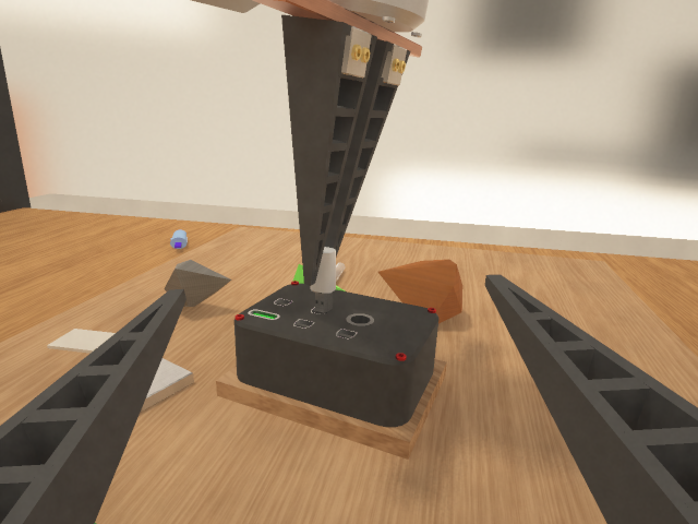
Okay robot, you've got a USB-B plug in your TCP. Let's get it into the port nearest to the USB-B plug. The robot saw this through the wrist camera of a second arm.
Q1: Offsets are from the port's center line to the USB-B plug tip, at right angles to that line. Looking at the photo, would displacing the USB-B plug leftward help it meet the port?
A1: Yes
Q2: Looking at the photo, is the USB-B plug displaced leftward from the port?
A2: No
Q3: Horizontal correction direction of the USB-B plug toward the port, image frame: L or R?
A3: L
